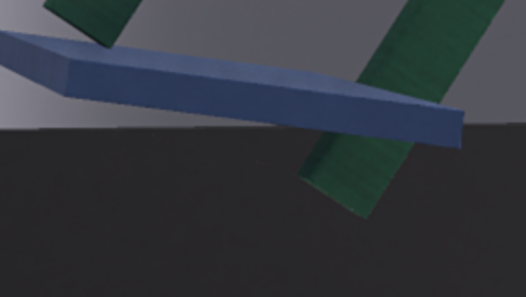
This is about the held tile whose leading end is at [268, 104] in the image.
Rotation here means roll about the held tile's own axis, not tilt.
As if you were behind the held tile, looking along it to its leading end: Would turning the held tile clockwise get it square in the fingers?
No
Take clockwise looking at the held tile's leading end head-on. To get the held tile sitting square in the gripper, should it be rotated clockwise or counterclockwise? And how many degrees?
26 degrees clockwise
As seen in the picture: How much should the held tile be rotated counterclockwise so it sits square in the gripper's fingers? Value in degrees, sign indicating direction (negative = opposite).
-26
